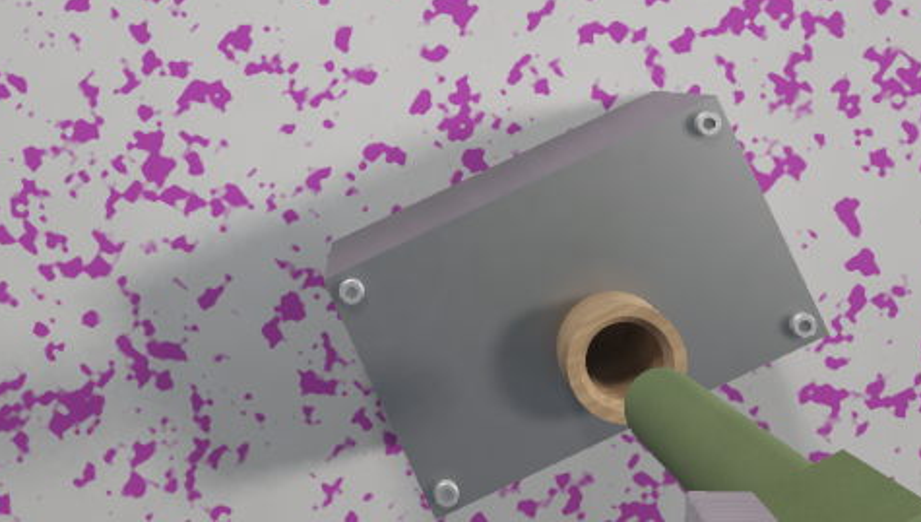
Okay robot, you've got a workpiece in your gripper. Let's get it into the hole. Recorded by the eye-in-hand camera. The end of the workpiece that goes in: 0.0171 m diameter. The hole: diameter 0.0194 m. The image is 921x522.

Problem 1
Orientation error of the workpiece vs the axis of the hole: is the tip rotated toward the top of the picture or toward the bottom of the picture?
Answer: down
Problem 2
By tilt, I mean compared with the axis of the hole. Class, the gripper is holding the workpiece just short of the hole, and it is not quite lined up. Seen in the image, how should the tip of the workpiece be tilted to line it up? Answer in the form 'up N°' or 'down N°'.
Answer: up 6°
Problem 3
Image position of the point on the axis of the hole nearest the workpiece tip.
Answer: (661, 403)
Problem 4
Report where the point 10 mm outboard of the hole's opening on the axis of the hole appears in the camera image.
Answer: (640, 379)
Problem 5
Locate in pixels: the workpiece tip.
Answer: (661, 406)
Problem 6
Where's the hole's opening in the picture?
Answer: (627, 364)
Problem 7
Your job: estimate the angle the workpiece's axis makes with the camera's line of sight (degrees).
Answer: 23
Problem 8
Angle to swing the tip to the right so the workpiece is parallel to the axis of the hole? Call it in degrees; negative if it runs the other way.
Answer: -1
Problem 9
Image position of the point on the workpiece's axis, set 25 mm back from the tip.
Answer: (706, 445)
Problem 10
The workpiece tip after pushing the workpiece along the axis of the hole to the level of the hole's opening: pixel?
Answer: (626, 366)
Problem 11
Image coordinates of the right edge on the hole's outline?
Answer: (666, 364)
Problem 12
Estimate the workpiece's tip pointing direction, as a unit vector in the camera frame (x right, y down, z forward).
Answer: [0.01, 0.12, 0.99]
